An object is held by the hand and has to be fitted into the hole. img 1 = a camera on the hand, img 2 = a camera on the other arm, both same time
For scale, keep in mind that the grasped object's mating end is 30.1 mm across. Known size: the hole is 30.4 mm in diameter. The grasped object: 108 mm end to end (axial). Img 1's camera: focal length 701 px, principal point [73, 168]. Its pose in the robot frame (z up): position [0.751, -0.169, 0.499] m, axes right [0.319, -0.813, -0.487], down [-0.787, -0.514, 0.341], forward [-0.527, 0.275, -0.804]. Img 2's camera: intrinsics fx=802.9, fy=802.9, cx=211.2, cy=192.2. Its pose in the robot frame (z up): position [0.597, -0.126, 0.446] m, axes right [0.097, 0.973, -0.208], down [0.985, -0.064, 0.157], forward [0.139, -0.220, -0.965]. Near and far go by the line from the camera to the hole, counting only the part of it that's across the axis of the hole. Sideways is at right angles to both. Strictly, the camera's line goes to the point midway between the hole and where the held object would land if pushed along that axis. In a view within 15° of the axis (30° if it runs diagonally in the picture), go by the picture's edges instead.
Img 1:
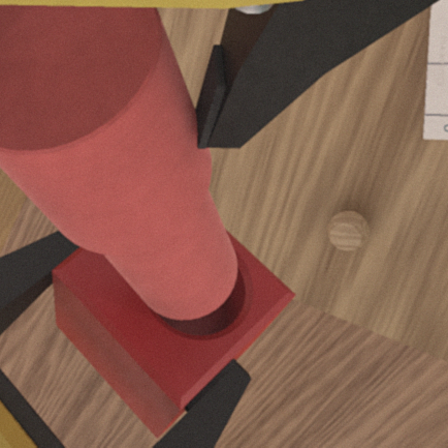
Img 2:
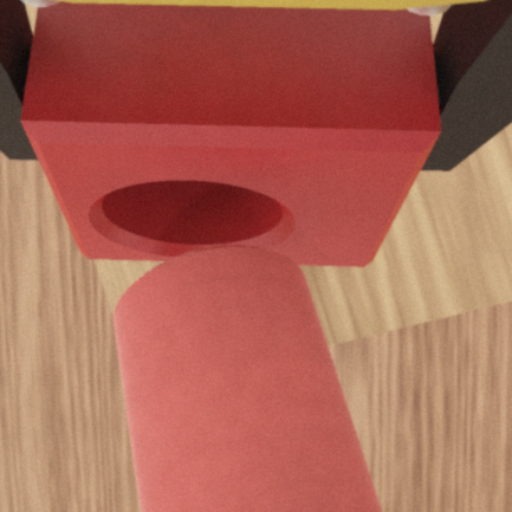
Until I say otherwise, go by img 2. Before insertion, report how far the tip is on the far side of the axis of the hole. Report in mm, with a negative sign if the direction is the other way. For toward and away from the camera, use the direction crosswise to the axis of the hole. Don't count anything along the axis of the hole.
-4.6
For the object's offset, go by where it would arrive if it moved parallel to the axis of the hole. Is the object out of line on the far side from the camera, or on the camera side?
On the camera side, 4.6 mm.
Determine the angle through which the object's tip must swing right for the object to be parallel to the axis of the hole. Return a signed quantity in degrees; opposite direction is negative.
13
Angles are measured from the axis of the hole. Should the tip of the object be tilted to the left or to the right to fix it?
The tip should be tilted to the right.
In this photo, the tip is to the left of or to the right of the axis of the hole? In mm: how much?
3.4 mm right
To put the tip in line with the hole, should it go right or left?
Left
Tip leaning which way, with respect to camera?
Away from the camera.
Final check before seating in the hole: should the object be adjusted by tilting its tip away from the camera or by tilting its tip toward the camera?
It should be adjusted by tilting its tip 15° toward the camera.
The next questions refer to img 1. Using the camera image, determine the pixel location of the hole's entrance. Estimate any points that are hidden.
[197, 284]
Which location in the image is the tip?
[185, 270]
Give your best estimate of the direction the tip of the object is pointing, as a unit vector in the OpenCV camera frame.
[0.34, 0.45, 0.83]
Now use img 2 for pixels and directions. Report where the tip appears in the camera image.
[209, 298]
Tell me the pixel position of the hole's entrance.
[191, 223]
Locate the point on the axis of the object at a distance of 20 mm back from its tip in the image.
[238, 419]
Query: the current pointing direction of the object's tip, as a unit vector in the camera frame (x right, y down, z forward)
[-0.20, -0.76, 0.62]
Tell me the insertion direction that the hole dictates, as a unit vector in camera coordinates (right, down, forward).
[0.03, -0.91, 0.41]
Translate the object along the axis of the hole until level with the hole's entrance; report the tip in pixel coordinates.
[212, 214]
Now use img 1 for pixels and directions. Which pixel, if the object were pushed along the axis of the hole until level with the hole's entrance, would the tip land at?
[179, 286]
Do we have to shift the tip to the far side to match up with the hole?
Yes
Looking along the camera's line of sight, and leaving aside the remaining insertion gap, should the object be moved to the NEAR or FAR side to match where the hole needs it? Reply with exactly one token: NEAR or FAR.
FAR
